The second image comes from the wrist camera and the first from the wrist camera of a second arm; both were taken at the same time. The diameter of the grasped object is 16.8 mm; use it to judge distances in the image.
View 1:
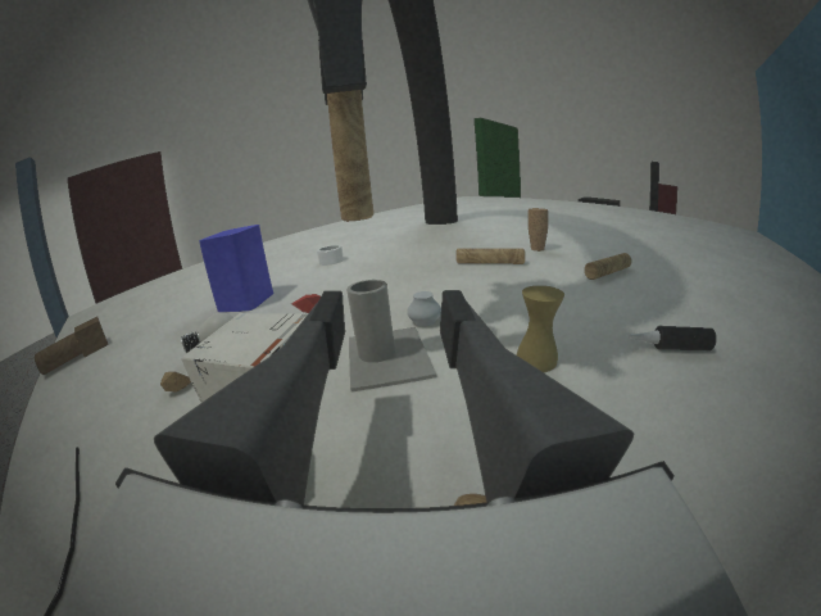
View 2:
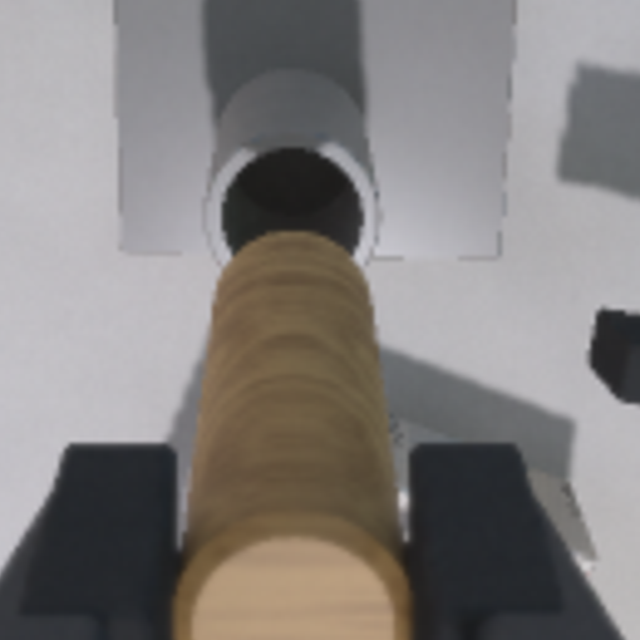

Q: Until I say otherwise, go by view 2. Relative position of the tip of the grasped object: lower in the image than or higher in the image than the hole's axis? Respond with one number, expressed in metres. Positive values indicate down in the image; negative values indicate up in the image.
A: 0.0000
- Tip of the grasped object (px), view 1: (357, 219)
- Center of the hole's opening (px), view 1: (366, 285)
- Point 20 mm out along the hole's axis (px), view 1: (361, 249)
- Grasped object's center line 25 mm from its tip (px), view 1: (352, 170)
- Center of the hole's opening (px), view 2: (292, 218)
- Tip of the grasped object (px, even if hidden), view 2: (292, 305)
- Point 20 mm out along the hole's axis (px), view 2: (292, 263)
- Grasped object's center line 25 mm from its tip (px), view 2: (293, 385)
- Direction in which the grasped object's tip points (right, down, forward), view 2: [-0.05, -0.42, 0.91]
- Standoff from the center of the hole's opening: 0.0361 m
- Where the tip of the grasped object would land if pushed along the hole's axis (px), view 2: (292, 218)
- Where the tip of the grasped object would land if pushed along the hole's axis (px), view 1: (366, 285)
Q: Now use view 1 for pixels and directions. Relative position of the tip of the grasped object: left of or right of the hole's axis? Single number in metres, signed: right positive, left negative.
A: 0.0000
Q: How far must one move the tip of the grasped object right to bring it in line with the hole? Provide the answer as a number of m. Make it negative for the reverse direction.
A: 0.0000
